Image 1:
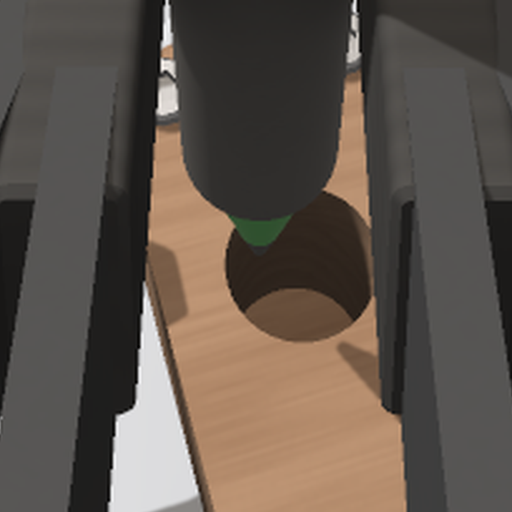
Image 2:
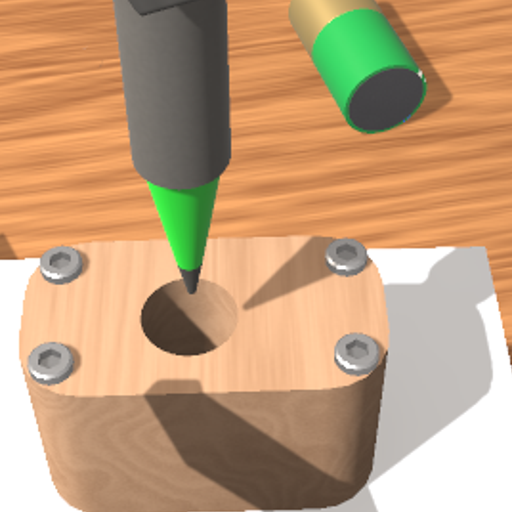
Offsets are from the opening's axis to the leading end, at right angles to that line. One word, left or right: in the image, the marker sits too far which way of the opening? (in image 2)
right
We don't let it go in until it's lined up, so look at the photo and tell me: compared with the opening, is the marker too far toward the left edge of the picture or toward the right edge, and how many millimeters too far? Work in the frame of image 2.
Toward the right edge, 0.7 mm
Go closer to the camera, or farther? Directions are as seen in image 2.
Farther.
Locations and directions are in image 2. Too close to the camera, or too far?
Too close.
